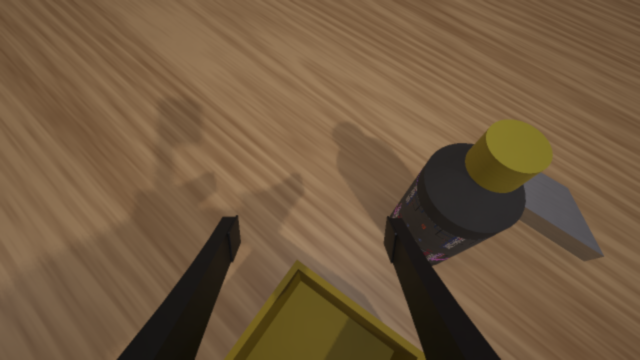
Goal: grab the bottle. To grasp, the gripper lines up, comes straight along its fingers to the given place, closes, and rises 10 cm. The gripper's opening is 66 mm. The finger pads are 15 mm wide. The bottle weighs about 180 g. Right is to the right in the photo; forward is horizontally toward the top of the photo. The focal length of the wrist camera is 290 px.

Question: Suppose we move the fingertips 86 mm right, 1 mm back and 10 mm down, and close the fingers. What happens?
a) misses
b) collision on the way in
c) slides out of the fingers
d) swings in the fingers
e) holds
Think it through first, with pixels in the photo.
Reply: Open fingertips: [421, 238] and [554, 239]
Their height above the table: 95 mm
Way in: clear.
Between the pads: nothing. They close 5 mm short of it.
Answer: a
